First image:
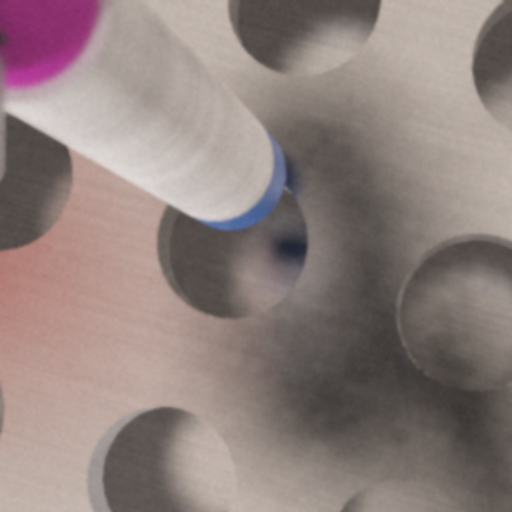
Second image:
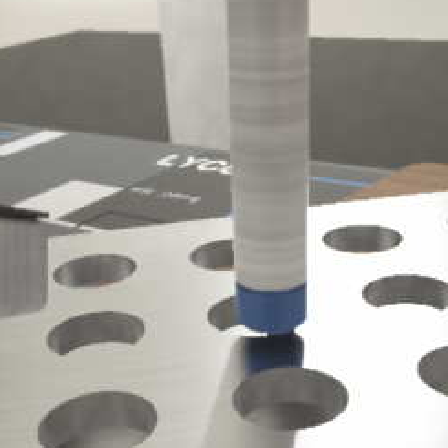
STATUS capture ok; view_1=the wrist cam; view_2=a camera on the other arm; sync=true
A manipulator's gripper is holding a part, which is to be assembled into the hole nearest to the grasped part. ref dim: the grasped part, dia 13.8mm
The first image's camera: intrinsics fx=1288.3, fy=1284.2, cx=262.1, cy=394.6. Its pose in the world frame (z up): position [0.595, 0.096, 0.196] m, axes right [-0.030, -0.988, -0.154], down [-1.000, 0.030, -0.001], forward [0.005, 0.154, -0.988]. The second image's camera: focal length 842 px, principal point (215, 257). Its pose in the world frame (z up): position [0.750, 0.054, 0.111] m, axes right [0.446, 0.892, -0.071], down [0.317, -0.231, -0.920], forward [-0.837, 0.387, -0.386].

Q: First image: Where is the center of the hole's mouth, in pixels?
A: (231, 242)
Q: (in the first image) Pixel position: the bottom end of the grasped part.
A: (232, 175)
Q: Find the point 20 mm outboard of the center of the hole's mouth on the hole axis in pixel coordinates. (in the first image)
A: (199, 221)
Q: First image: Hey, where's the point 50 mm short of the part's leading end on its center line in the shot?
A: (111, 79)
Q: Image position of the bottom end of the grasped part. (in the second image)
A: (271, 320)
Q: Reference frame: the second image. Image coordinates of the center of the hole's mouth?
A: (255, 313)
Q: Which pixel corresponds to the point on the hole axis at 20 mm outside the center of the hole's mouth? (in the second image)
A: (250, 220)
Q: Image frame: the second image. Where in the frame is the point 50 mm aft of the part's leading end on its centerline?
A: (268, 55)
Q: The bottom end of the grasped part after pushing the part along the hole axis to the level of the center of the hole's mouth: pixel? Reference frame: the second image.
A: (272, 329)
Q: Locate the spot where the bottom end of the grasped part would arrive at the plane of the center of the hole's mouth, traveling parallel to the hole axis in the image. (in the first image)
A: (235, 178)
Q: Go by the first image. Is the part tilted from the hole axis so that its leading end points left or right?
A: right
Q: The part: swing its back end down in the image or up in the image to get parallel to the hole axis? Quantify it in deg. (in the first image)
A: 0°
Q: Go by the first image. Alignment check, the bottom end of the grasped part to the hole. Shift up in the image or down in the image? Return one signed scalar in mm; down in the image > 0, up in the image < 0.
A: 8.1
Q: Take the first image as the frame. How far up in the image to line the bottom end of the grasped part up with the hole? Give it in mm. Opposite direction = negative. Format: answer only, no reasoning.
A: -8.1
